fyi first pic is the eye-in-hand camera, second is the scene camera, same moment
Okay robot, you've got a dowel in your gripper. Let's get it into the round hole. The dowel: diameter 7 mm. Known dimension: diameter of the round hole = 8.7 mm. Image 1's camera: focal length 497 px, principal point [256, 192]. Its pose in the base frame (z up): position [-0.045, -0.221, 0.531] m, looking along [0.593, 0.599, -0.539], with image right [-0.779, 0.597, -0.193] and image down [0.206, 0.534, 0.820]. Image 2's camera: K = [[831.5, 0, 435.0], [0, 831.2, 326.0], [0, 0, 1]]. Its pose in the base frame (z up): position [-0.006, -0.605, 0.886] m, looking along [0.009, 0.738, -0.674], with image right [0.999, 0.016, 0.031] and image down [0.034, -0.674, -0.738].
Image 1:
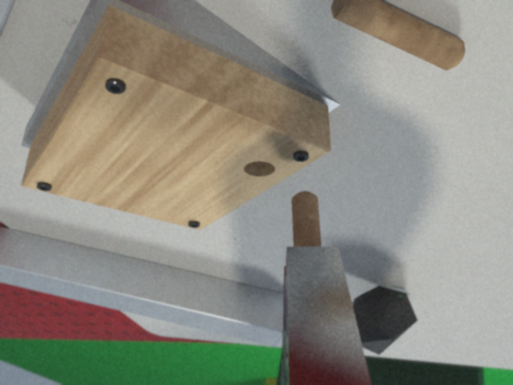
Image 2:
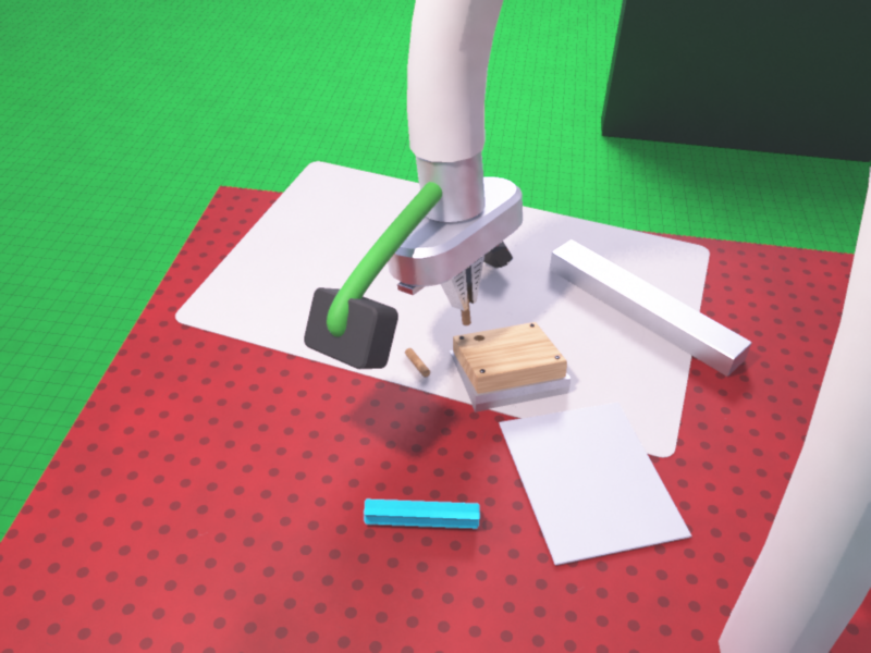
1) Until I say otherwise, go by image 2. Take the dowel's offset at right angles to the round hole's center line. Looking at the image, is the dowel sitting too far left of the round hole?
Yes
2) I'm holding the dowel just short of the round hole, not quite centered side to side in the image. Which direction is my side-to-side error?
Leftward.
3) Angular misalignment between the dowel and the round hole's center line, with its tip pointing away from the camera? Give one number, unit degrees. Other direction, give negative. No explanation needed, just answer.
5
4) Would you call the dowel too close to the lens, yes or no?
No
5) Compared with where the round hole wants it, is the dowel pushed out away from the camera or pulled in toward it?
Pushed out
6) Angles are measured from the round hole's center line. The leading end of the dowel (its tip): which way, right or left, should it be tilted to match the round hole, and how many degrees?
Left, 4°
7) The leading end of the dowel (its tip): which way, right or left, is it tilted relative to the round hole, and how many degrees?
Right, 4°
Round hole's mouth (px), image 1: [259, 169]
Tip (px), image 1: [304, 195]
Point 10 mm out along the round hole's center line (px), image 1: [259, 202]
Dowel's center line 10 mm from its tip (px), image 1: [306, 228]
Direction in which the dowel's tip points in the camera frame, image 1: [0.00, -0.85, 0.53]
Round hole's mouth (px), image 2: [479, 338]
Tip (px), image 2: [466, 324]
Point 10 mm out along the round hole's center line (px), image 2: [479, 326]
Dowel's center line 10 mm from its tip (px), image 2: [465, 313]
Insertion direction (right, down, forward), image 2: [0.03, 0.87, 0.50]
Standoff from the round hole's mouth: 8 mm
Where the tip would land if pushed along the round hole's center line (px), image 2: [466, 333]
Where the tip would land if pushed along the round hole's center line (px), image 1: [303, 169]
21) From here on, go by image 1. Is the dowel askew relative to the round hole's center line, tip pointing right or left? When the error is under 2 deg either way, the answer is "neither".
neither
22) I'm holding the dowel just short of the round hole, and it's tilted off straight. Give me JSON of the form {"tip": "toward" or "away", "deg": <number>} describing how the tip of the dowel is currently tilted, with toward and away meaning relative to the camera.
{"tip": "away", "deg": 6}
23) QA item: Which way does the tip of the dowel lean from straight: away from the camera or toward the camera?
The tip leans 6° away from the camera.
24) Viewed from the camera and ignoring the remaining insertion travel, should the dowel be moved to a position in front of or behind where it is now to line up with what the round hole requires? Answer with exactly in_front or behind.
in_front
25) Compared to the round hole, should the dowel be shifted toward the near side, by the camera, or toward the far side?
Toward the near side, 1 mm.
